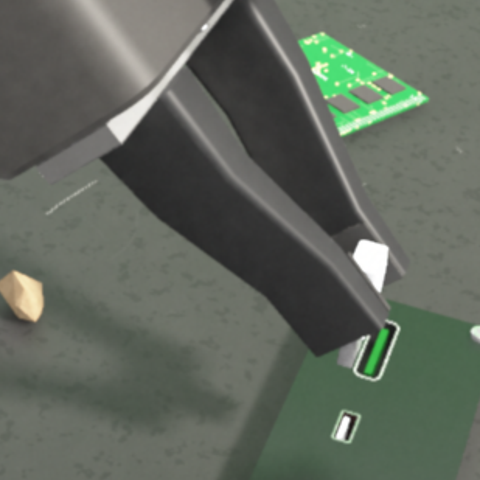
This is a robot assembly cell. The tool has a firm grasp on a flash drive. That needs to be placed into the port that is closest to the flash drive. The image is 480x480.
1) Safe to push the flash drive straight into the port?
No. Move the flash drive 4 mm right. Then push it straight in.
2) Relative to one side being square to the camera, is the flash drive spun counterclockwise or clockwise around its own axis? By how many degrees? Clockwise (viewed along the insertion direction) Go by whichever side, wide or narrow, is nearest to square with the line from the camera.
7° clockwise
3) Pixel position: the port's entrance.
[346, 426]
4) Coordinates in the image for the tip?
[349, 353]
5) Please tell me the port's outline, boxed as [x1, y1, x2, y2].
[333, 411, 358, 442]
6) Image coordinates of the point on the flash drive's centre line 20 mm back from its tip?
[360, 299]
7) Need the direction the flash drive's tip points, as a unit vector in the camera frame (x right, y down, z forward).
[-0.13, 0.75, 0.65]
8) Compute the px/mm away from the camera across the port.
2.3
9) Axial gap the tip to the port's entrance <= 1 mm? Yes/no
No
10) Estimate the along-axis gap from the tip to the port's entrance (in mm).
27
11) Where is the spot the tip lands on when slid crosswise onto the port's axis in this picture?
[361, 357]
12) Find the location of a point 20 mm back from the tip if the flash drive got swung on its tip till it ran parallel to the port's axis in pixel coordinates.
[360, 299]
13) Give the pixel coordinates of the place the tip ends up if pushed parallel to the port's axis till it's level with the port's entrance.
[334, 422]
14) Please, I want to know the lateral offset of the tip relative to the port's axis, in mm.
4
